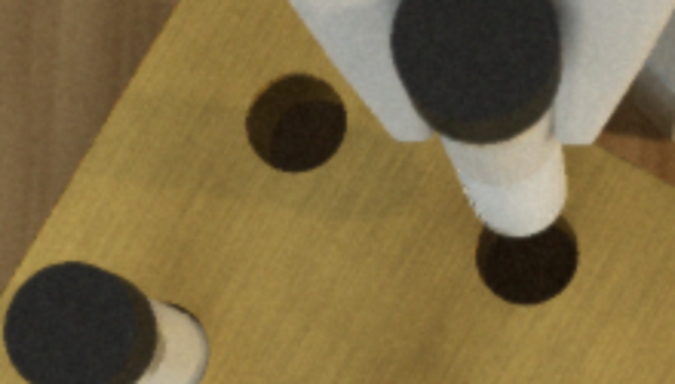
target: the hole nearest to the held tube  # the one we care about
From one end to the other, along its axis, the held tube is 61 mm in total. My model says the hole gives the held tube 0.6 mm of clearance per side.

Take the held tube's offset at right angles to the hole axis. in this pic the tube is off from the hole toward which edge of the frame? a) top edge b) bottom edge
a
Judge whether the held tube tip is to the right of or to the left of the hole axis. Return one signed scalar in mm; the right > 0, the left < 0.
-1
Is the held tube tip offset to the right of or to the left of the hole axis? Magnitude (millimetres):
Left, 1 mm
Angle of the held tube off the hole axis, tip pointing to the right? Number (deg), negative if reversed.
0
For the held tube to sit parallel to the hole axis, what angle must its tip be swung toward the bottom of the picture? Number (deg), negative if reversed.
-2
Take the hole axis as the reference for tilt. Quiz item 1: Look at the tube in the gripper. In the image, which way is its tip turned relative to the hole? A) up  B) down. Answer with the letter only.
B
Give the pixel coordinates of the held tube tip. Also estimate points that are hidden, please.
(517, 189)
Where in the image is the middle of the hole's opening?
(526, 253)
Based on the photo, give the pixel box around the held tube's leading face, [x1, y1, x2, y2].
[473, 146, 561, 232]
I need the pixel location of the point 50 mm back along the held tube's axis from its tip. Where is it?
(484, 75)
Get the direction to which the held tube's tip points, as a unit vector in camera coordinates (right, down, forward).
[0.08, 0.16, 0.98]
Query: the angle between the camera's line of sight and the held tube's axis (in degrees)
12 degrees
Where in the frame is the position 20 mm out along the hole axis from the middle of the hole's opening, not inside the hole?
(517, 229)
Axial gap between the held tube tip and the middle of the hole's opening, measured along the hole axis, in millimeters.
Unclear from nearly end-on: probably 0 to 20 mm. A look from the side would settle it.
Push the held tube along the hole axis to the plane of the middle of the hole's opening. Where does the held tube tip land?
(521, 200)
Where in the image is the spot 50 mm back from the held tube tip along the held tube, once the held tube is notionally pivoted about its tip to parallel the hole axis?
(484, 92)
